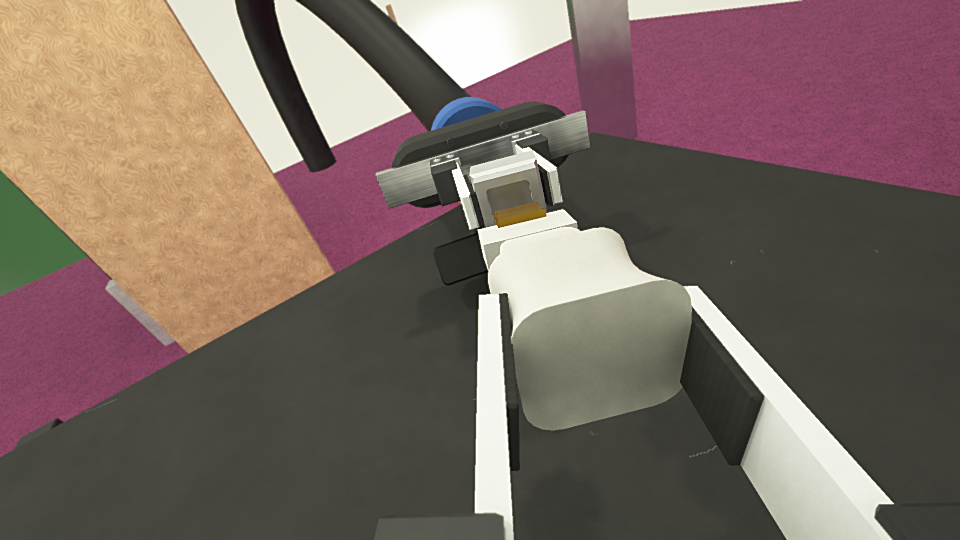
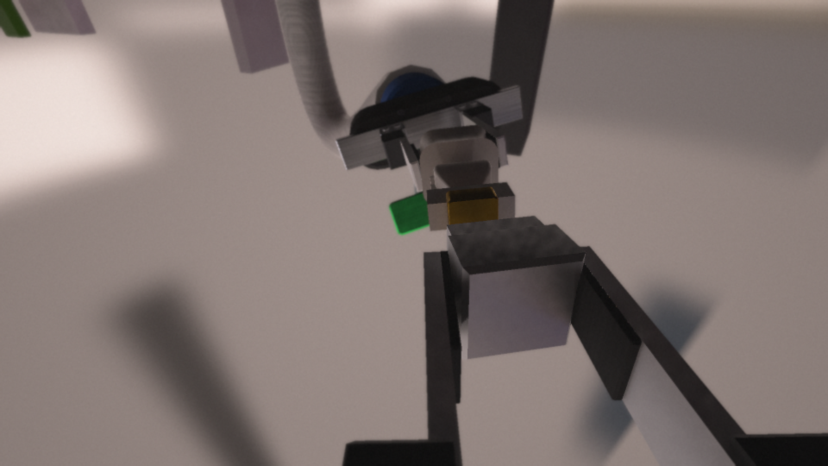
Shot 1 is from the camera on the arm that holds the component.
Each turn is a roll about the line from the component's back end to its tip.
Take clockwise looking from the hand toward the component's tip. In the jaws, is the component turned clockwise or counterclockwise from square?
counterclockwise
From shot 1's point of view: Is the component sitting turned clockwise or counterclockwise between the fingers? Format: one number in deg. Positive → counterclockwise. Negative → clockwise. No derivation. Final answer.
8
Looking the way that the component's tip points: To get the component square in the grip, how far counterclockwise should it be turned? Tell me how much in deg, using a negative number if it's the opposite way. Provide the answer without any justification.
-8
